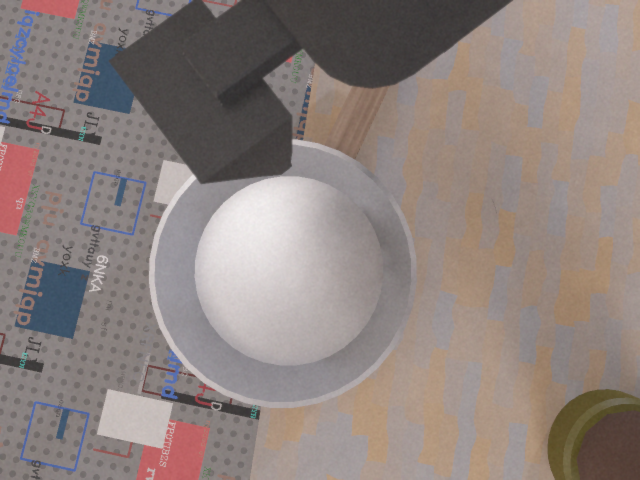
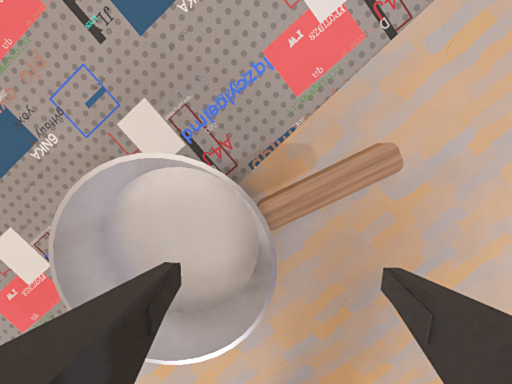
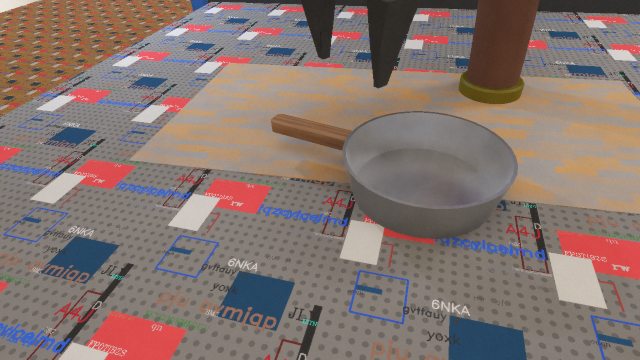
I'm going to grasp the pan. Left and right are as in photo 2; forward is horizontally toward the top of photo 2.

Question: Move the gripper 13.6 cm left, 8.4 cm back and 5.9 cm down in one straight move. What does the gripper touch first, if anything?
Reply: Nothing
